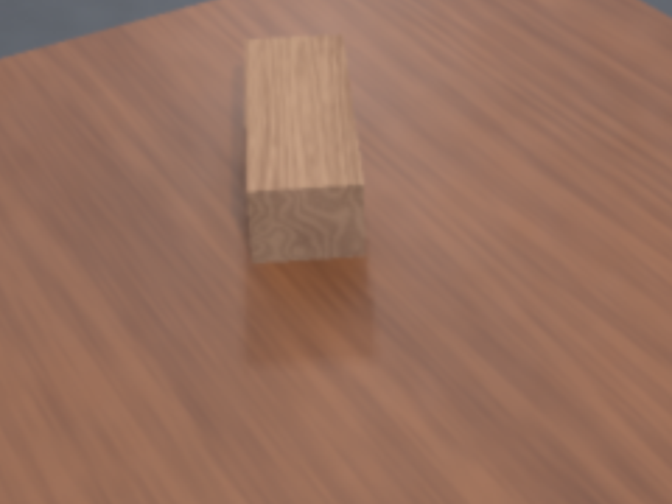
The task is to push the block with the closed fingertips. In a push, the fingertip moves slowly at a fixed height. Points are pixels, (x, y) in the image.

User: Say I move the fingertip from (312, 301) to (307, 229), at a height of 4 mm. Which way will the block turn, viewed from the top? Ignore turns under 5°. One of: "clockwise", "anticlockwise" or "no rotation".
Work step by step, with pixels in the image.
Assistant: In the image, it goes mostly up.
The center of mass is at (301, 140). Projected to the push's height, it's at (302, 163).
The push's line passes through the center of mass.
Pushing up, through the center of mass, slides it with almost no turn.
Answer: no rotation
